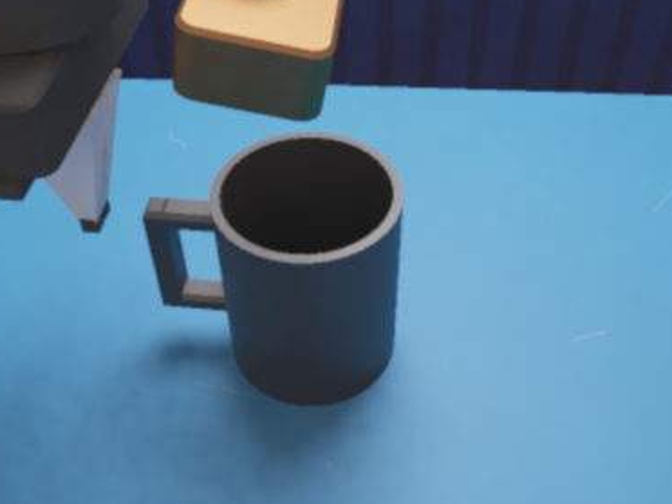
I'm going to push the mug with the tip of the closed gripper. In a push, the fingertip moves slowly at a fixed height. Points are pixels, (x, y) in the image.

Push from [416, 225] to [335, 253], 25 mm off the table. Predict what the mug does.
It slides, and turns counterclockwise by about 20° (seen from above).

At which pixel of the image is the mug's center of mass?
[295, 279]

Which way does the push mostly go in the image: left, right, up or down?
left
